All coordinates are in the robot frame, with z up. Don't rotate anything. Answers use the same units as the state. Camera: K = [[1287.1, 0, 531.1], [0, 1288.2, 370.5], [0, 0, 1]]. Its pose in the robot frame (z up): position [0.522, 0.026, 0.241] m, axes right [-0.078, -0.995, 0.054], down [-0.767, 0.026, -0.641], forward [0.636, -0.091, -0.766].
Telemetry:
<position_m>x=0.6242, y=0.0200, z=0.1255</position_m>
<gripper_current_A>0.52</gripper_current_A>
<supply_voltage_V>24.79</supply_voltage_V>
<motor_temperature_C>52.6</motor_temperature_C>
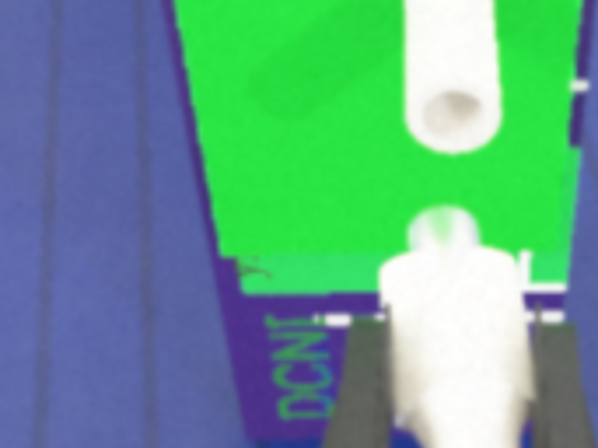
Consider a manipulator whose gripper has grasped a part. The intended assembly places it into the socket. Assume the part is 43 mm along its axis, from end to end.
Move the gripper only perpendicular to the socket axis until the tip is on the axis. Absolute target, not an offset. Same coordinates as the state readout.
x=0.6242, y=0.0179, z=0.1259
